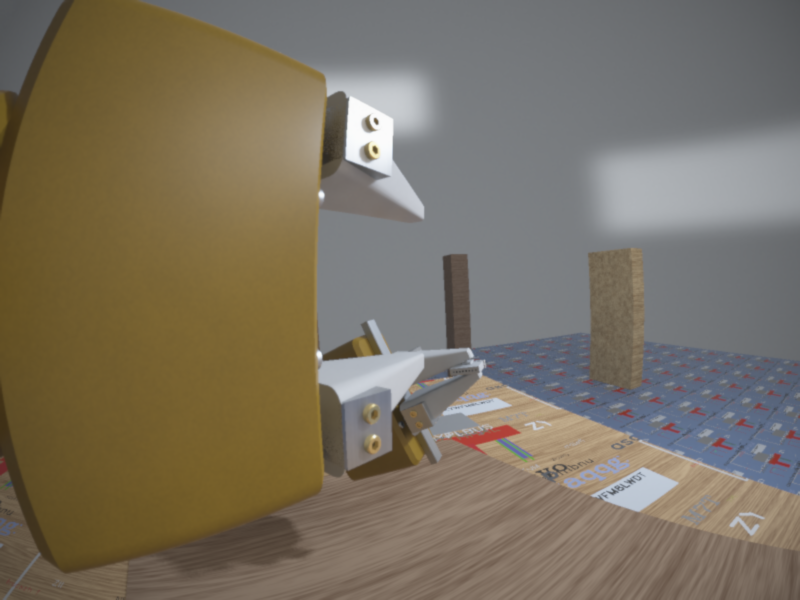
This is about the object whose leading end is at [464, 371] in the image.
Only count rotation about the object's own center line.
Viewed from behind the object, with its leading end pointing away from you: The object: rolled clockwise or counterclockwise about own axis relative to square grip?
counterclockwise

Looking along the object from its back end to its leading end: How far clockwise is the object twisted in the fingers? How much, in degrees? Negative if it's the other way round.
-17
